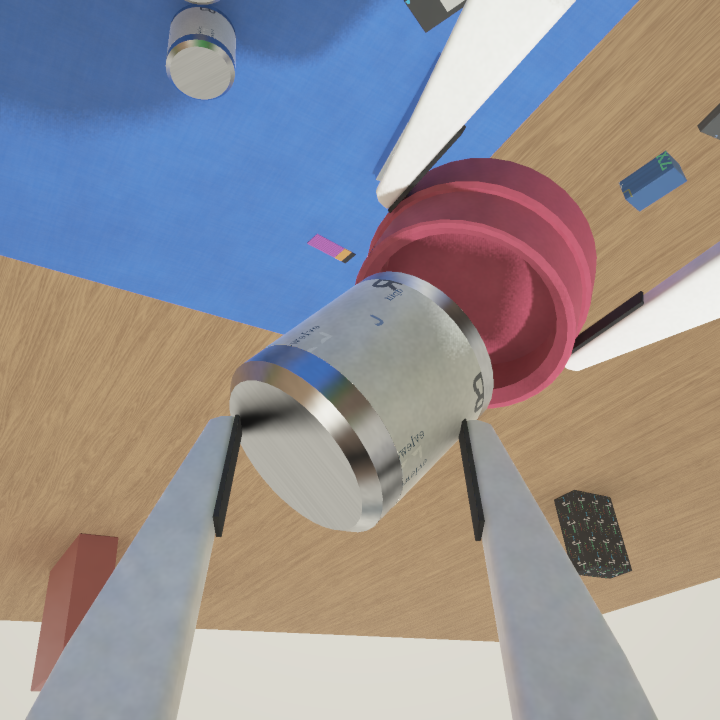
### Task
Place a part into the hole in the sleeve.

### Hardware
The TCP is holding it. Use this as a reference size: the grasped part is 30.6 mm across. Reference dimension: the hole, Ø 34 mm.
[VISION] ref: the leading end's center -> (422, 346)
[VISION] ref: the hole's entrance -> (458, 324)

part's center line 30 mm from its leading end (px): (303, 448)
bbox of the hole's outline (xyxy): [369, 239, 554, 397]
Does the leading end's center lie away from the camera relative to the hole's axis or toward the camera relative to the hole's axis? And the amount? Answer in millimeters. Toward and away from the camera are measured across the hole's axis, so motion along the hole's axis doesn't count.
away, 1 mm
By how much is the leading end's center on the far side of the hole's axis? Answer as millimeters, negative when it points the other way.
1
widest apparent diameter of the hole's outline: 190 px
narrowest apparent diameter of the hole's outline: 152 px
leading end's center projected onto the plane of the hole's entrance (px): (435, 320)
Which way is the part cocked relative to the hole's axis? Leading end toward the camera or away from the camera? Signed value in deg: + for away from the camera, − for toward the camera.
-7
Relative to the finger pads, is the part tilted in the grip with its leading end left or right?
right
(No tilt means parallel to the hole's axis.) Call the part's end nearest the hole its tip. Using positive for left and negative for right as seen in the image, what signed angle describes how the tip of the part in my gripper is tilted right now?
-19°
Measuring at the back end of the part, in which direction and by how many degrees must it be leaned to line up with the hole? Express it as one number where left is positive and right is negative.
-19°
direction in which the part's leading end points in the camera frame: [0.64, -0.51, 0.57]
